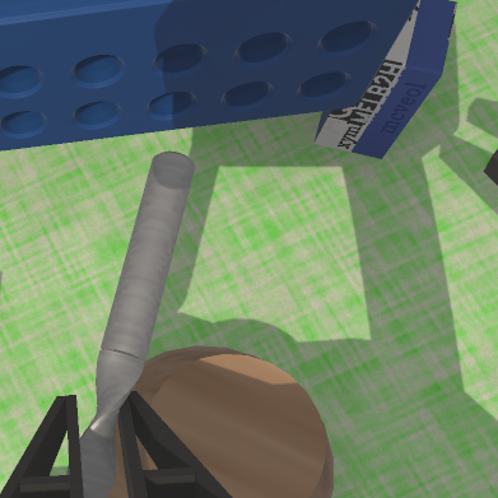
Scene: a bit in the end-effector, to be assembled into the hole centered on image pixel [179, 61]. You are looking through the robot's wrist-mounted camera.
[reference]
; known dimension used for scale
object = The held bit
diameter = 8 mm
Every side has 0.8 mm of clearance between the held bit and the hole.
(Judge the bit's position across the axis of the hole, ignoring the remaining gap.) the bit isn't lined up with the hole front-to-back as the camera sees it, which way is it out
forward, toward the camera
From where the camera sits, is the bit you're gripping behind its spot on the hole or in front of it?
In front
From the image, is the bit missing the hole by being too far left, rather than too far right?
Yes
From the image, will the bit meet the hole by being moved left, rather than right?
No
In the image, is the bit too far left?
Yes
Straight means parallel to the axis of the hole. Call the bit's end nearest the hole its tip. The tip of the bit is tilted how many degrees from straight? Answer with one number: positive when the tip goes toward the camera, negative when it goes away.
-7°
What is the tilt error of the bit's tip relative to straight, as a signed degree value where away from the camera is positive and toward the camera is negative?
+7°
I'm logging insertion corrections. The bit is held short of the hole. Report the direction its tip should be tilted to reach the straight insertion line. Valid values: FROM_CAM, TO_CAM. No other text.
TO_CAM
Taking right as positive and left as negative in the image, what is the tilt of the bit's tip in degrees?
20°
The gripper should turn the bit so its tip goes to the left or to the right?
So the tip goes to the left.
